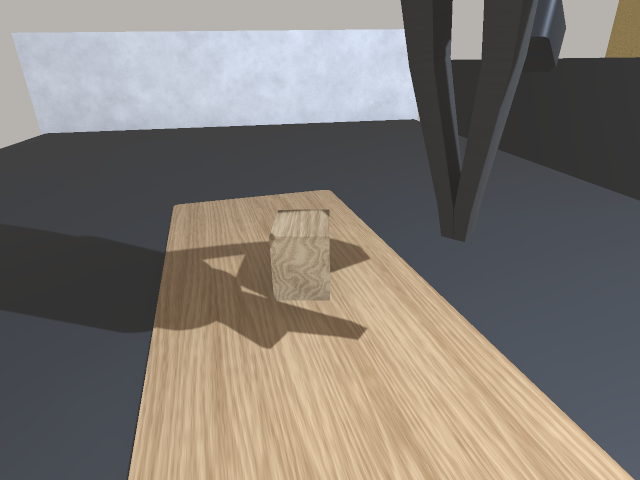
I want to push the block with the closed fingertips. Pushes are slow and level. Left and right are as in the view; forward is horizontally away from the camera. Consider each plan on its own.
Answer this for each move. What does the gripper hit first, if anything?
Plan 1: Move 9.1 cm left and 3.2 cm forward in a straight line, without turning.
Nothing
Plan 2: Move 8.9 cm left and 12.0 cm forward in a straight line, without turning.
Nothing
